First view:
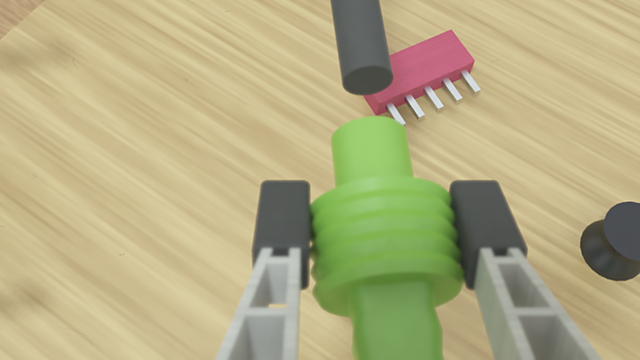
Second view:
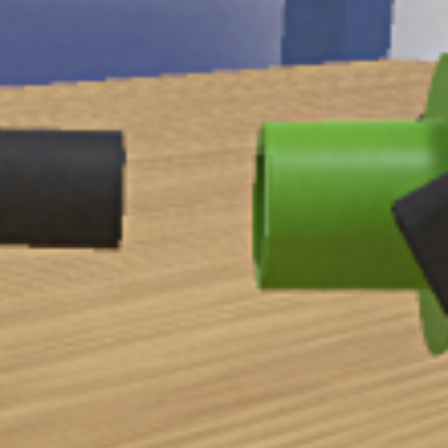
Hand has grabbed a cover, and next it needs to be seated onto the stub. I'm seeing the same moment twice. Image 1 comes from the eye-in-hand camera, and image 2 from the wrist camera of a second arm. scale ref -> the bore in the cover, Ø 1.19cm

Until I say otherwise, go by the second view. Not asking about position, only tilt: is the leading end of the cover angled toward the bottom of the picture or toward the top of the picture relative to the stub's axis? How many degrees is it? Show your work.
Leading end at [259, 206]
10 mm back along its center line: [362, 206]
If it were straight, that would be at [361, 210]
The difference has a component of 3.5 px toward the top of the picture
At about 10.56 px/mm, that's 3.5 / 10.56 = 0.3 mm
Its tail end leans asin(0.3 / 10) = 2° that way, so its leading end points toward the bottom of the picture
Final answer: down, 2°

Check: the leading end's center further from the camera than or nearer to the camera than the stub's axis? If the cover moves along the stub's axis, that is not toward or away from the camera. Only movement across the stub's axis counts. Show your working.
The second view: leading end at [259, 206], stub at [121, 191]
The first view: leading end at [368, 136], stub at [367, 81]
Let g be the gap along the axis, d the offset away from the second view's camera, and s the offset downward in the second view
s ≈ 1.1 mm
In the second view it looks 13.5 mm out along the axis: 1.0 g - 0.06 d = 13.5
In the first view it looks -1.8 mm across the axis (right is positive): 0.95 d - 0.31 s = -1.8
Solving: g = 13.4 mm, d = -1.5 mm
Final answer: nearer

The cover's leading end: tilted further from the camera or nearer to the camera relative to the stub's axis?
further
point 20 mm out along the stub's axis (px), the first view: [380, 161]
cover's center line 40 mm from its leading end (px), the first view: [393, 321]
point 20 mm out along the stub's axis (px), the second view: [325, 197]
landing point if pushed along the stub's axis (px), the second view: [121, 202]
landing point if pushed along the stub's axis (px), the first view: [360, 83]
